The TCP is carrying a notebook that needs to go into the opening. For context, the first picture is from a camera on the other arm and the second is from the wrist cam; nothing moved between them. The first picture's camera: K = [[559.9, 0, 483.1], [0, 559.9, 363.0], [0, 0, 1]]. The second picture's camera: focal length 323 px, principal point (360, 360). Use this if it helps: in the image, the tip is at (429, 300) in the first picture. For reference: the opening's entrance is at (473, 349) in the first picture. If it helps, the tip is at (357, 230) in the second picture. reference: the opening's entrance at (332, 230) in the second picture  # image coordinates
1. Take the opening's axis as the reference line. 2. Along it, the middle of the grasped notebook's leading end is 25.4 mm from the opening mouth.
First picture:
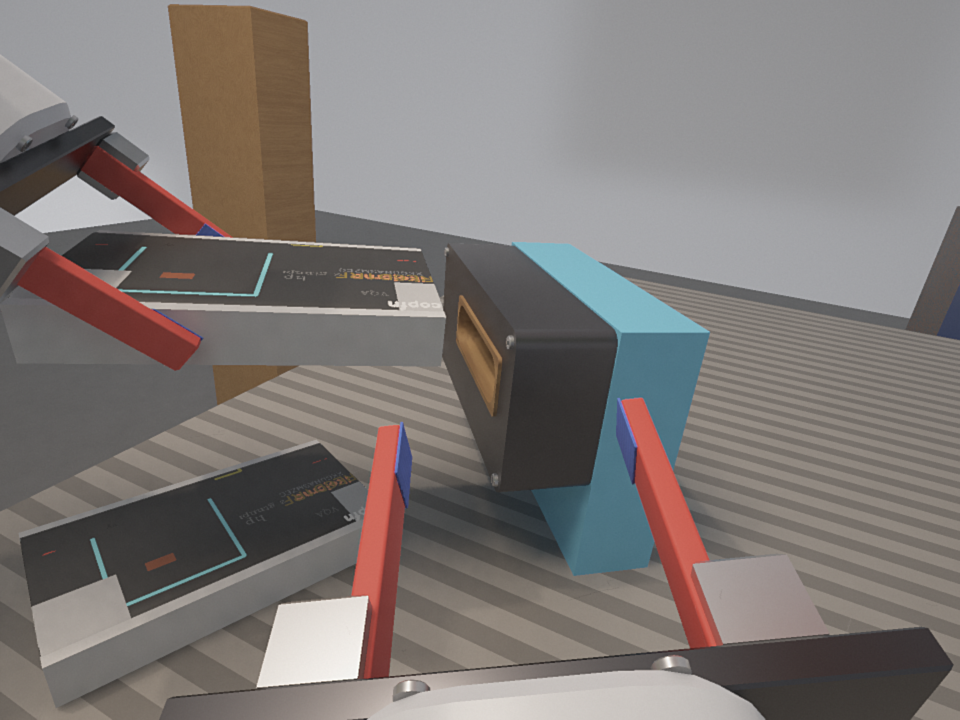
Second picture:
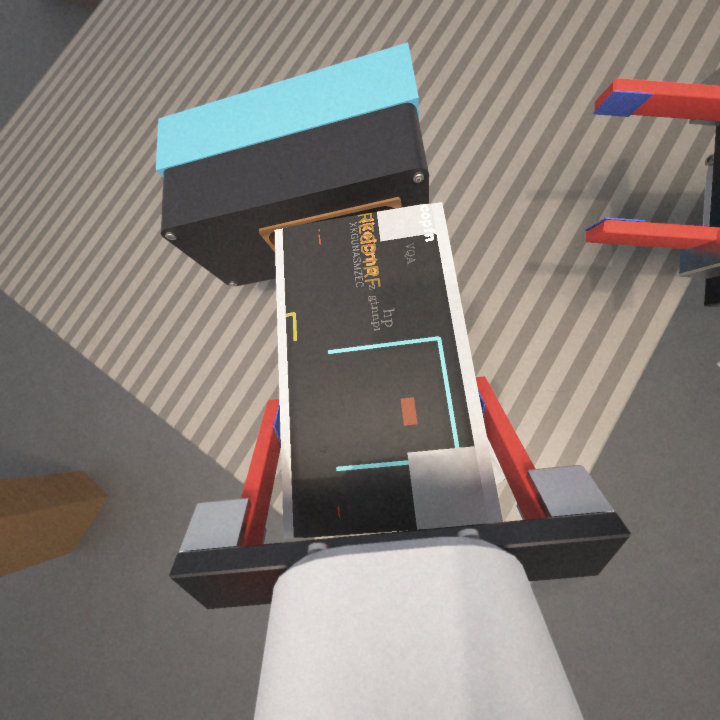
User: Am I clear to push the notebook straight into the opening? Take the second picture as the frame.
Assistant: Not yet. Twist the notebook 4° counterclockwise, as seen from its tail end. Shift the notebook 13.2 mm left and 33.1 mm to the far side. Then guide it straight in.
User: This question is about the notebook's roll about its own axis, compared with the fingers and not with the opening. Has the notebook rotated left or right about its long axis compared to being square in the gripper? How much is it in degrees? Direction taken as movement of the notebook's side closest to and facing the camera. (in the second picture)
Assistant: 3° left
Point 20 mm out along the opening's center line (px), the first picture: (432, 349)
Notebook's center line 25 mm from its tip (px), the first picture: (366, 297)
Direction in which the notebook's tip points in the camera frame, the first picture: [0.97, 0.01, 0.25]
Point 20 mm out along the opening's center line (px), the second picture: (335, 259)
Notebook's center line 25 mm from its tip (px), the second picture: (362, 276)
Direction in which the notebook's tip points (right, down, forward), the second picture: [-0.09, -0.96, 0.26]
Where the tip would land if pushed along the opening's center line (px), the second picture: (352, 185)
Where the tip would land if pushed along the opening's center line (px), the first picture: (488, 300)
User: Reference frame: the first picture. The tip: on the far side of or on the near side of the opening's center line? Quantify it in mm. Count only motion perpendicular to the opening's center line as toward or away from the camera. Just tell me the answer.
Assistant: 28.4 mm to the near side
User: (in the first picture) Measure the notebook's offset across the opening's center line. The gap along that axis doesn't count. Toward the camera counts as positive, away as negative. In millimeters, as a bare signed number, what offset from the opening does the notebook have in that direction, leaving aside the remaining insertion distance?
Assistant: 28.4
